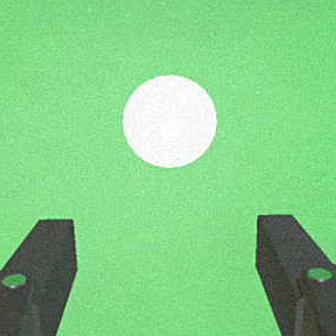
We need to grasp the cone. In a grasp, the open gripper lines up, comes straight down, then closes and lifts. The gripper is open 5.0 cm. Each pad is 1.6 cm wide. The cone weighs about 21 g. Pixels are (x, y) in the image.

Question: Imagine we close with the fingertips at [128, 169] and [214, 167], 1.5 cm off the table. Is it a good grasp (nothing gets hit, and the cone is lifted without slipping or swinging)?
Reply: No.
